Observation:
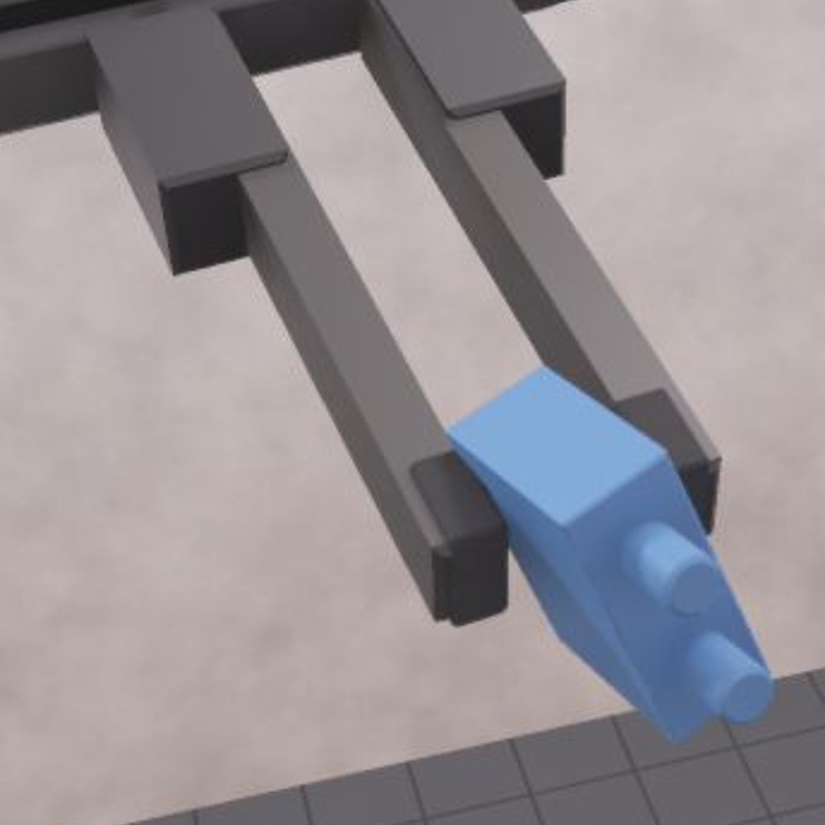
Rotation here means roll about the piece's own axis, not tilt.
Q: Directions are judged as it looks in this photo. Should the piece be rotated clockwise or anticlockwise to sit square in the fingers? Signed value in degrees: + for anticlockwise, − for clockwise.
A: -17
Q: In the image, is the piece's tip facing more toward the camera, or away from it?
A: Toward
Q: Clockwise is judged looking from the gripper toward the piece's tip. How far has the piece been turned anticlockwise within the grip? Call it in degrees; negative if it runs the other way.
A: -17
